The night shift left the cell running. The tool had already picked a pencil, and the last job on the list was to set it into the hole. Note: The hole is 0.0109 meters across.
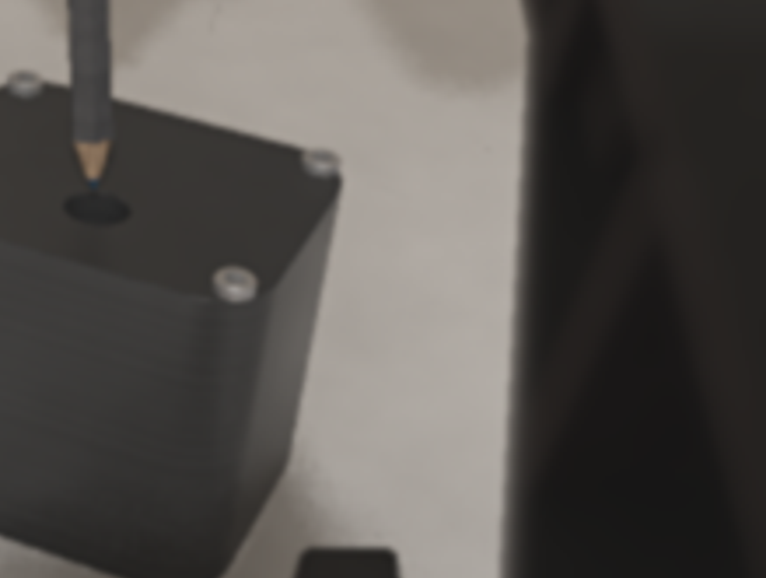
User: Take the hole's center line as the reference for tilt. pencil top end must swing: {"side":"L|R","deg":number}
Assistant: {"side":"R","deg":7}
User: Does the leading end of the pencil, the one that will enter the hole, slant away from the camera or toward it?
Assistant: toward
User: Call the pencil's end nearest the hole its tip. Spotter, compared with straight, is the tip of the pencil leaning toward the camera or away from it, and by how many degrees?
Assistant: Toward the camera, 6°
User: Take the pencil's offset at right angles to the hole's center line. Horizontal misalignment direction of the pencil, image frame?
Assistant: left
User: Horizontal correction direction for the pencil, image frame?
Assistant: right
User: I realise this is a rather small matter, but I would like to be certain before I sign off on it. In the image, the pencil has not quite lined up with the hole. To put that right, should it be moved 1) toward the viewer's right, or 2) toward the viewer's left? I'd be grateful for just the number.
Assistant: 1
